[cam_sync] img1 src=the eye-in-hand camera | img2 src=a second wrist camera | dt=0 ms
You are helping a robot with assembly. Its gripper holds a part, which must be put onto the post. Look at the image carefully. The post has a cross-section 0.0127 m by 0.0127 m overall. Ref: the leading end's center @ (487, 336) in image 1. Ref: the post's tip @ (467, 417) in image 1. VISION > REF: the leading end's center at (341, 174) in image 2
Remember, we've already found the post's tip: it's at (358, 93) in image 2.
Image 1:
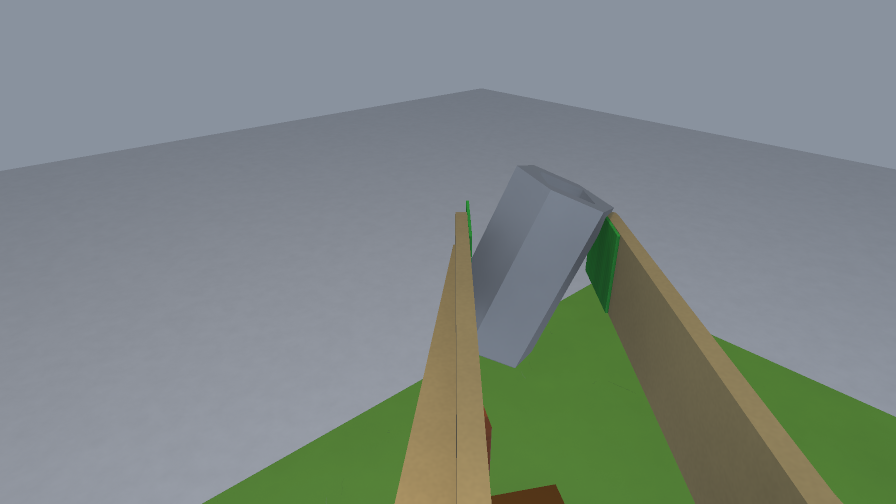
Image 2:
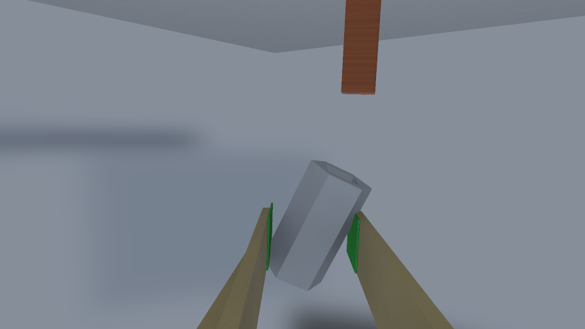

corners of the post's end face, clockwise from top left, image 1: (442, 406), (481, 400), (492, 429), (451, 435)
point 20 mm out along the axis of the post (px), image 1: (468, 365)
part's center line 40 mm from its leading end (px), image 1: (554, 209)
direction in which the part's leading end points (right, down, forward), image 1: [-0.40, 0.85, 0.35]
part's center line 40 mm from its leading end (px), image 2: (298, 257)
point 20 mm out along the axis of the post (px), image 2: (355, 144)
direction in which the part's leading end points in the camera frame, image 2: [0.43, -0.88, -0.20]
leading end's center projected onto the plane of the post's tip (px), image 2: (346, 92)
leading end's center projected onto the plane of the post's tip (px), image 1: (483, 422)
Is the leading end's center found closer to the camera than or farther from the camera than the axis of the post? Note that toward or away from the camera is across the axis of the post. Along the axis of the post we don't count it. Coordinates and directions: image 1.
closer
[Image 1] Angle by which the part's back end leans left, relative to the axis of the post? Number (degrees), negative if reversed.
-23
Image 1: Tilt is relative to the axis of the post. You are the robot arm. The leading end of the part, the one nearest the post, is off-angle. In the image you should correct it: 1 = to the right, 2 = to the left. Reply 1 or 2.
1
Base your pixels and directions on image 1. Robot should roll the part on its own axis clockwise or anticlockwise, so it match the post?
anticlockwise
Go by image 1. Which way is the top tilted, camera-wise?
Away from the camera.
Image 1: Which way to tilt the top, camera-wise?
Toward the camera.
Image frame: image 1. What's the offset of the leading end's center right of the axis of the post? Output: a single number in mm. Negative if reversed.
5
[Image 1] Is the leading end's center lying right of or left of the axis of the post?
right
